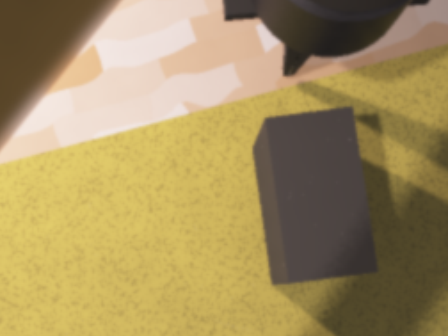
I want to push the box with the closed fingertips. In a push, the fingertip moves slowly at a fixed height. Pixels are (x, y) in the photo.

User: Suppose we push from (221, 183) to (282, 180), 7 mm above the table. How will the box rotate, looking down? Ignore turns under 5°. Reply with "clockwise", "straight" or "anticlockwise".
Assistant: clockwise
